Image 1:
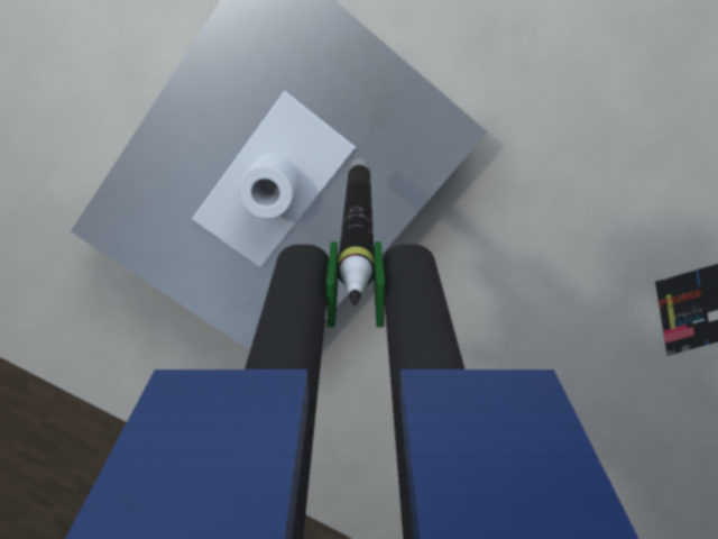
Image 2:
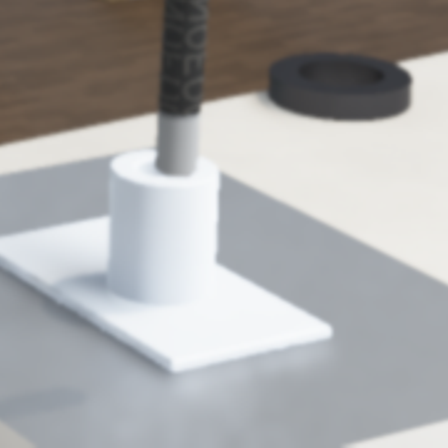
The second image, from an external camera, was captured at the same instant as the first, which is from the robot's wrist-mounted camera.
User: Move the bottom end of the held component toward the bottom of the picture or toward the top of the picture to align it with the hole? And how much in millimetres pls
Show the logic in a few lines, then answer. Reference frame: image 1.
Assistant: Leading end at (359, 168), hole at (265, 193)
Gap along the axis ≈ 14.2 mm
Pushed straight in, it lands at (359, 161)
Its miss has a component of 31.6 px toward the top of the picture
Scale that way ≈ 2.22 px/mm
Offset = 31.6 / 2.22 = 14.2 mm
=> Down, 14.2 mm

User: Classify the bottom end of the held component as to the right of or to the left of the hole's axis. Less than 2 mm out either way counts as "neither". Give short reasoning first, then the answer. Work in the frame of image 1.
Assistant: Leading end at (359, 168), hole at (265, 193)
Gap along the axis ≈ 14.2 mm
Pushed straight in, it lands at (359, 161)
Its miss has a component of 95.0 px to the right
Scale that way ≈ 2.26 px/mm
Offset = 95.0 / 2.26 = 42.0 mm
=> Right

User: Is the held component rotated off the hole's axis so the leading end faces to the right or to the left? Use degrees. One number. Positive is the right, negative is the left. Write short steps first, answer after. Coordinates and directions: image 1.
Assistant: Leading end at (359, 168)
50 mm back along its center line: (358, 198)
If it were straight, that would be at (359, 201)
The difference has a component of 1.1 px to the left
At about 2.93 px/mm, that's 1.1 / 2.93 = 0.4 mm
Its back end leans asin(0.4 / 50) = 0° that way
=> 0

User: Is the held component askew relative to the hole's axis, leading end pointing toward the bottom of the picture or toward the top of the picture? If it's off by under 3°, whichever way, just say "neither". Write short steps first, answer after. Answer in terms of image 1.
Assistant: Leading end at (359, 168)
50 mm back along its center line: (358, 198)
If it were straight, that would be at (359, 201)
The difference has a component of 3.1 px toward the top of the picture
At about 2.84 px/mm, that's 3.1 / 2.84 = 1.1 mm
Its back end leans asin(1.1 / 50) = 1° that way, so its leading end points toward the bottom of the picture
=> neither
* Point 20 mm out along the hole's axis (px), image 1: (258, 205)
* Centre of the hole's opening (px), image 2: (164, 167)
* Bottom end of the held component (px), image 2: (175, 172)
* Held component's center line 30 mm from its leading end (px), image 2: (184, 34)
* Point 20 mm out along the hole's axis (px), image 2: (167, 82)
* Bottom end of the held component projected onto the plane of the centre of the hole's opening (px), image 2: (173, 237)
